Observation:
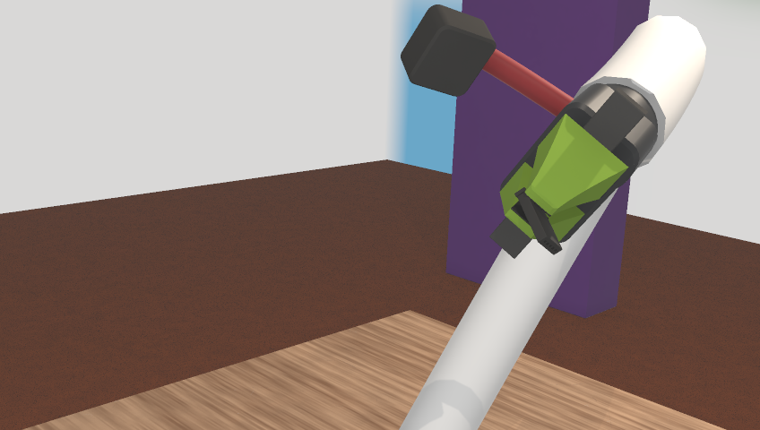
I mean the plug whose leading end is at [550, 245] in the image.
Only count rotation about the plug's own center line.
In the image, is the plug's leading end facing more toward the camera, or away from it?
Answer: Toward

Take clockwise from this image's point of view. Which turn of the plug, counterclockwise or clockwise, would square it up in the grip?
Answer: Counterclockwise

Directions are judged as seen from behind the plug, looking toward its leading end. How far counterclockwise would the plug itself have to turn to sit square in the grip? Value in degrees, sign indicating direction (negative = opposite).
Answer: -22
